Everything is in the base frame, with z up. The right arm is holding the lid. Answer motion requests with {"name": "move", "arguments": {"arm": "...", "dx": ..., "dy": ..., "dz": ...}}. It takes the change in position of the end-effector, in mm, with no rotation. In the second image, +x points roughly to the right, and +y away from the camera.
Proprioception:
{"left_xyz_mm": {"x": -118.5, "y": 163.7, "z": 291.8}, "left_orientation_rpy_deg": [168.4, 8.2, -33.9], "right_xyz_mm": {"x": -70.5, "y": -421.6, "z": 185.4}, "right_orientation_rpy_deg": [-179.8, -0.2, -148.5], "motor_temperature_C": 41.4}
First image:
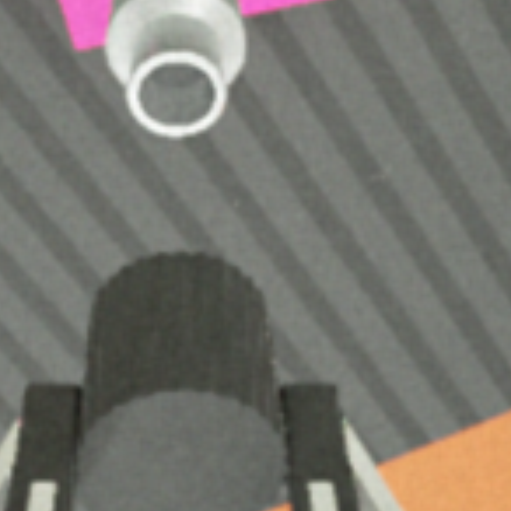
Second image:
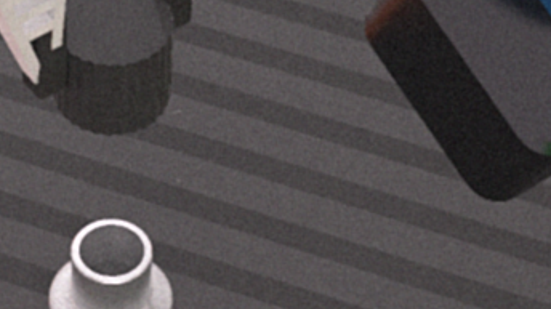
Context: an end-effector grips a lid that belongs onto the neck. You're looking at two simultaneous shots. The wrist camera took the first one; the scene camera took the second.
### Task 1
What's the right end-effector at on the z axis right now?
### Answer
185.4
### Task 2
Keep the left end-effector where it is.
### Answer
{"name": "move", "arguments": {"arm": "left", "dx": 0.0, "dy": 0.0, "dz": 0.0}}
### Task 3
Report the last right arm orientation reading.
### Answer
[-179.8, -0.2, -148.5]
